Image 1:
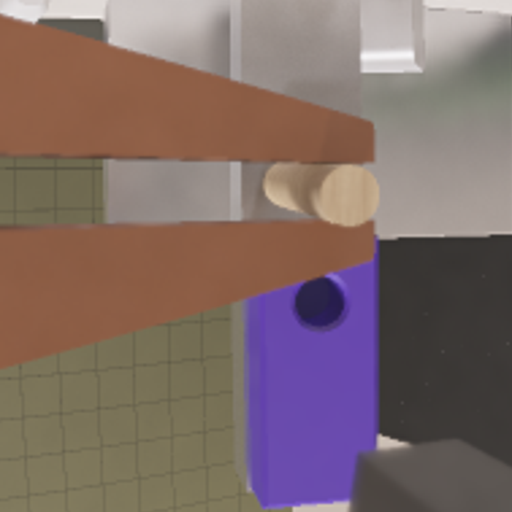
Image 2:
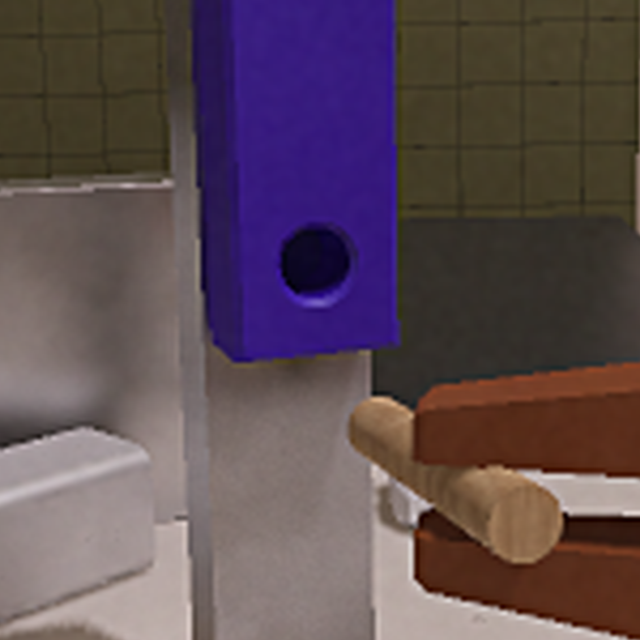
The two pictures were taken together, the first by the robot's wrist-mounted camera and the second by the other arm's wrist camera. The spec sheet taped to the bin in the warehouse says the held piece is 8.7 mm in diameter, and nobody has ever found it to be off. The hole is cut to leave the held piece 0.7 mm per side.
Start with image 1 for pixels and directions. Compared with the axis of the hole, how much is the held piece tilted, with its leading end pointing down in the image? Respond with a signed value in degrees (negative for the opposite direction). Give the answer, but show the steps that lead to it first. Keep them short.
Leading end at (286, 183)
30 mm back along its center line: (325, 190)
If it were straight, that would be at (324, 182)
The difference has a component of 8.3 px down in the image
At about 6.4 px/mm, that's 8.3 / 6.4 = 1.3 mm
Its tail end leans asin(1.3 / 30) = 2° that way, so its leading end points up in the image
Final answer: -2
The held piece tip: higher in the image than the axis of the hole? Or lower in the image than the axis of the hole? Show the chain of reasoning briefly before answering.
Leading end at (286, 183), hole at (321, 302)
Gap along the axis ≈ 2.7 mm
Pushed straight in, it lands at (283, 183)
Its miss has a component of 119.0 px up in the image
Scale that way ≈ 5.2 px/mm
Offset = 119.0 / 5.2 = 22.9 mm
Final answer: Higher
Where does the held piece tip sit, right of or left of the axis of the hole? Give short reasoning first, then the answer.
Leading end at (286, 183), hole at (321, 302)
Gap along the axis ≈ 2.7 mm
Pushed straight in, it lands at (283, 183)
Its miss has a component of 37.6 px left
Scale that way ≈ 5.11 px/mm
Offset = 37.6 / 5.11 = 7.4 mm
Final answer: Left
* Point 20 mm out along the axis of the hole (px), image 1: (348, 315)
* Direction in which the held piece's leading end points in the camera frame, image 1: [-0.23, -0.05, 0.97]
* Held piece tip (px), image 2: (376, 427)
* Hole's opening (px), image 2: (317, 264)
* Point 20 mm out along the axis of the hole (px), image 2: (369, 290)
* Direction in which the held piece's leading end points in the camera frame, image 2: [-0.29, -0.13, 0.95]
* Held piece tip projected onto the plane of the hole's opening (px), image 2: (370, 422)
